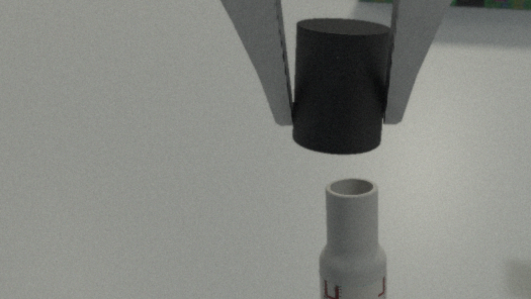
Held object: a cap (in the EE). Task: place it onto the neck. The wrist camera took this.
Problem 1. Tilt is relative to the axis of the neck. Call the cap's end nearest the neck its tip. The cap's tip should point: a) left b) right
b
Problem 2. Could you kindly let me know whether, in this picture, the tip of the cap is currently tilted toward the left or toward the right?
The tip is tilted toward the left.
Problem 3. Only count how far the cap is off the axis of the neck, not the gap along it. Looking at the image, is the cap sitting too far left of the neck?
Yes
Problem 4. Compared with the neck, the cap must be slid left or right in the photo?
Right
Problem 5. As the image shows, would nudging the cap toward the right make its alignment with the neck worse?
No
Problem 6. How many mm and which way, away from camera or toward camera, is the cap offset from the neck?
6.1 mm toward the camera.
